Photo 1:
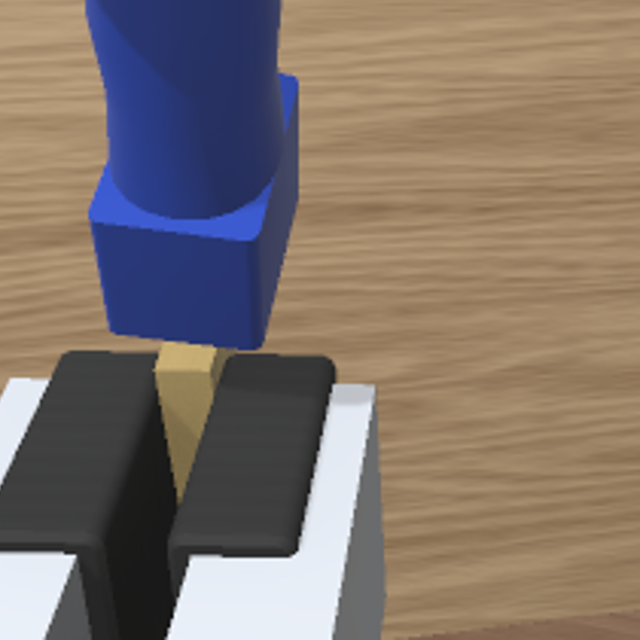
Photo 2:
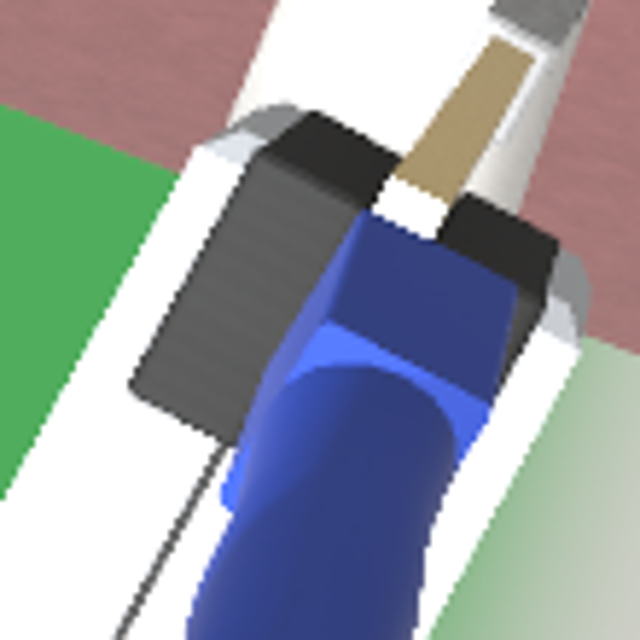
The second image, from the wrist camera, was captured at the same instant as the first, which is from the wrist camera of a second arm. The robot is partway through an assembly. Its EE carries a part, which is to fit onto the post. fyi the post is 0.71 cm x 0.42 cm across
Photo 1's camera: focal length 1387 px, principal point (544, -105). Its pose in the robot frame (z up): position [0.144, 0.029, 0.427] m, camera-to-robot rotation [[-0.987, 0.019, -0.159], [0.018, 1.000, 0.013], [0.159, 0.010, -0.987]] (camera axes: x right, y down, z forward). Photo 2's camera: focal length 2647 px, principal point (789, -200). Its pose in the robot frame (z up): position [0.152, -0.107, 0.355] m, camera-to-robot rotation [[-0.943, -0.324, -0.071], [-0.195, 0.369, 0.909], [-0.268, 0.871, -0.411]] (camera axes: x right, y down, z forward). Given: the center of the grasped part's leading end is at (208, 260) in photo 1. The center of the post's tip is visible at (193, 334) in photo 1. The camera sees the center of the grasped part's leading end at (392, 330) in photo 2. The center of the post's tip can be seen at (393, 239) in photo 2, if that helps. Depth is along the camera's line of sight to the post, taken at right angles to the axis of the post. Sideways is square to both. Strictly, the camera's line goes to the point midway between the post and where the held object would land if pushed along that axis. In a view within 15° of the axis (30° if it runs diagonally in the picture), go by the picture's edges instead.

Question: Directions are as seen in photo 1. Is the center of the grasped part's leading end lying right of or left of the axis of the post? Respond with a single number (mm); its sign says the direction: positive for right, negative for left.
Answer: 1.9
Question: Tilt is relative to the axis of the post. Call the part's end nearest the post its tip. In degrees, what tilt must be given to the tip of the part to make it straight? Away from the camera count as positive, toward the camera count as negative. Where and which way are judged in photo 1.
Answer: -14°
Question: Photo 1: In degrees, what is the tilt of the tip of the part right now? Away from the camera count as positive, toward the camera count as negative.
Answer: +14°
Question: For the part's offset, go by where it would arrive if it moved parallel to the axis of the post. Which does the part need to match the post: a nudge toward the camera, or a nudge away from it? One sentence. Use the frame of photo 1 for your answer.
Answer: It needs a nudge away from the camera.
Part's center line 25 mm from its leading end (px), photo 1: (189, 32)
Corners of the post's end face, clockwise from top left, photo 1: (177, 300), (229, 301), (209, 371), (154, 370)
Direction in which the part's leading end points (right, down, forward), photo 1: [-0.12, 0.73, 0.67]
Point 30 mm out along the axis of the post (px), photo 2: (307, 372)
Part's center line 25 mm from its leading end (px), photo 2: (317, 574)
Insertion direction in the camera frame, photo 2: [0.00, -0.07, 1.00]
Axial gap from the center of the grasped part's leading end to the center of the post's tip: 10.0 mm
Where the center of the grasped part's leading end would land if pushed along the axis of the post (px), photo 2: (416, 288)
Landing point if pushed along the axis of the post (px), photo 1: (222, 357)
